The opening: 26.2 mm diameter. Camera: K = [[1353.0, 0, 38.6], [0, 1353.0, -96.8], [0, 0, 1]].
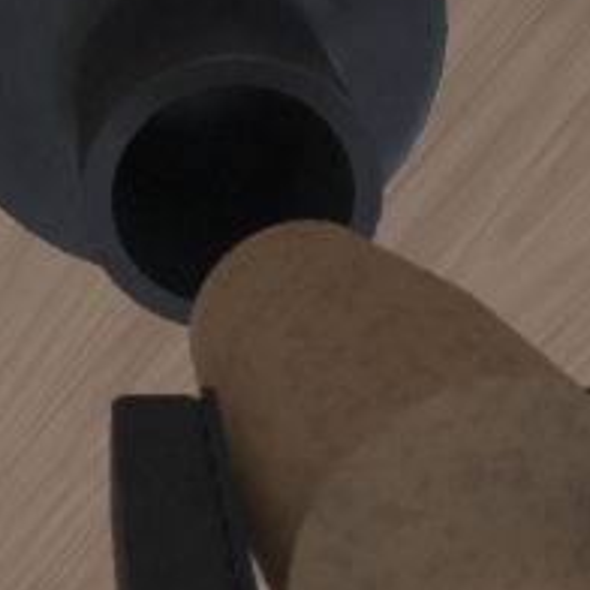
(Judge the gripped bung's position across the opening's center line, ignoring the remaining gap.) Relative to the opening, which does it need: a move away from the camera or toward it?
away
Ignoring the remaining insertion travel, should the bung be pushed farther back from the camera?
Yes.
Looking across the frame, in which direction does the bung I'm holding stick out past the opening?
To the right.
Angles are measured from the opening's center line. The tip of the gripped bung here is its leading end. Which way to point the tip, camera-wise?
Away from the camera.
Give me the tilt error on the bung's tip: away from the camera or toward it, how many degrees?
Toward the camera, 5°
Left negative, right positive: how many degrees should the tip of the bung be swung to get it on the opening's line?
13°
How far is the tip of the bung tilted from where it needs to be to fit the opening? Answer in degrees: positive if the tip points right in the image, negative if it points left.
-13°
